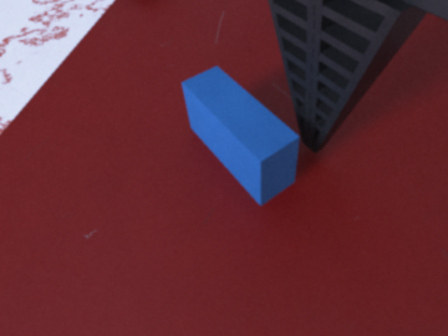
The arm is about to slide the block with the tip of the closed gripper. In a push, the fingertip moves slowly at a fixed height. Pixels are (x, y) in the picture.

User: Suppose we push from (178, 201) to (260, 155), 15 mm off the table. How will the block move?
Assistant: It slides, and turns counterclockwise by about 25° (seen from above).

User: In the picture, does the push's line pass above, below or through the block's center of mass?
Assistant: Below it

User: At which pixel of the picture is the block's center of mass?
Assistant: (237, 131)

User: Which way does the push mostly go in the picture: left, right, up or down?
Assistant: right
